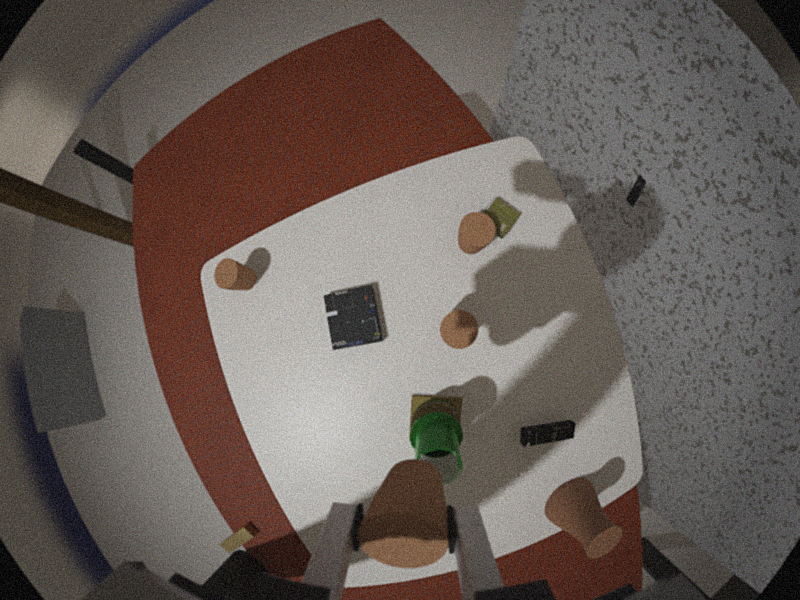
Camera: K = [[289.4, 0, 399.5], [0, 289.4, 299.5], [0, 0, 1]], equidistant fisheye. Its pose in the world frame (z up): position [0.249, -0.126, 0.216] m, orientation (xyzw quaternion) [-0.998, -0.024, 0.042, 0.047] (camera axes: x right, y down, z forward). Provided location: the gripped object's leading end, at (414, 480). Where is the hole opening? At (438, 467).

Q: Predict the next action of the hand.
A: Swing the gripped object's tail end 3° right, pivoting on its leading end. Shift the gripped object 13 mm right and 33 mm away from the camera. Then slide it straight in.
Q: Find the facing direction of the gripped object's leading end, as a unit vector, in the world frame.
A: [0.06, 0.11, -0.99]
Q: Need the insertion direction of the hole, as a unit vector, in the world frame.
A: [0.00, 0.10, -0.99]
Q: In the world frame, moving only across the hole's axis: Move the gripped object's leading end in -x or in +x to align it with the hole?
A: +x
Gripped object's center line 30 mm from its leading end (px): (405, 526)
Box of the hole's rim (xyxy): [416, 449, 459, 483]
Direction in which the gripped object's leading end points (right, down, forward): [0.15, -0.01, 0.99]
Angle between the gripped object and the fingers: 7°
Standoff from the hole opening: 61 mm
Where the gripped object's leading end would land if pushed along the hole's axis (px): (418, 424)
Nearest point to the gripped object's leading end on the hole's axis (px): (441, 530)
